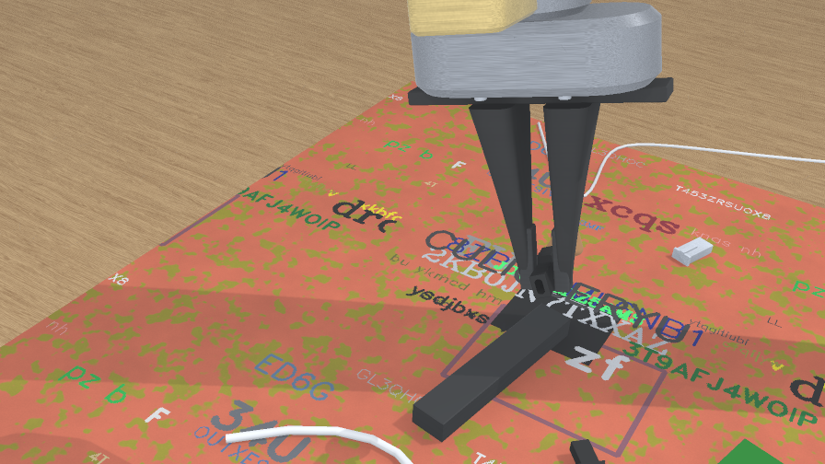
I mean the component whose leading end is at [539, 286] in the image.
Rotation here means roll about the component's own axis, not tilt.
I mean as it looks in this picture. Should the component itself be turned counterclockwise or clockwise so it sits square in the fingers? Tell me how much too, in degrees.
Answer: 13 degrees clockwise
